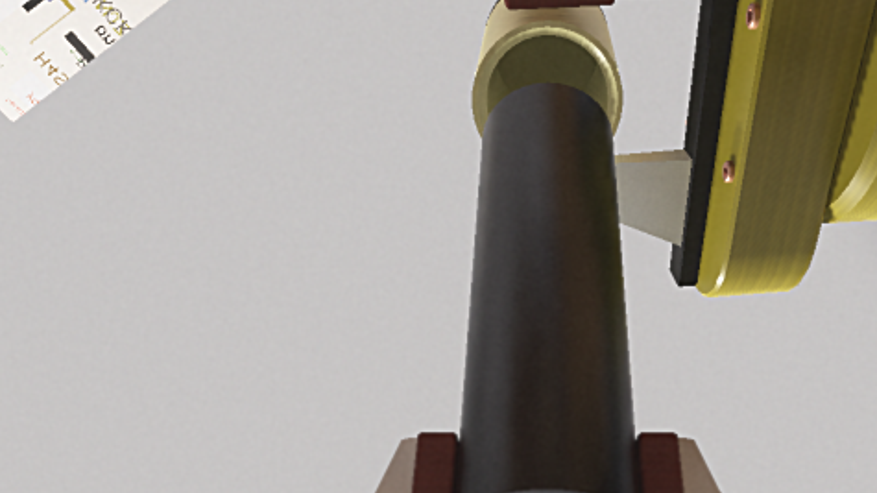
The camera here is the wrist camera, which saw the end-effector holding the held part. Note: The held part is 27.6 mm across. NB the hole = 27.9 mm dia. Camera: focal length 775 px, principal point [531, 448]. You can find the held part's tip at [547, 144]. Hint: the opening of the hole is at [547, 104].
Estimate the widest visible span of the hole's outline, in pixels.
128 px
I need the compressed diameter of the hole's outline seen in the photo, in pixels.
122 px
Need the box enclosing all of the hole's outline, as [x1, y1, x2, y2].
[486, 37, 608, 164]
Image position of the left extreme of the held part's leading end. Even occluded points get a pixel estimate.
[482, 145]
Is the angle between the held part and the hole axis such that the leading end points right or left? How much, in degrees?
right, 1°
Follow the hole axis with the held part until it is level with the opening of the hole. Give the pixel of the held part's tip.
[547, 113]
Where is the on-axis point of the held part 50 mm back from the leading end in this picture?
[547, 320]
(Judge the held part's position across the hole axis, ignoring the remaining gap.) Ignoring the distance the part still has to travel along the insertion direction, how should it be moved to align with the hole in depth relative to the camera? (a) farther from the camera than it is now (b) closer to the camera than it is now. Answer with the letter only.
b
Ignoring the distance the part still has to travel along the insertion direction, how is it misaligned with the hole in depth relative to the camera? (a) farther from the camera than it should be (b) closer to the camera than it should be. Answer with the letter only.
a
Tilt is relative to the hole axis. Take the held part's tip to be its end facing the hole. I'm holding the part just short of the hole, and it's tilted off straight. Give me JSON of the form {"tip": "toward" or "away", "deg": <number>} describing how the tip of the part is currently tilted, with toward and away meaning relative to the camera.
{"tip": "toward", "deg": 15}
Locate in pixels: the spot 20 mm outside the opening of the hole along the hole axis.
[547, 136]
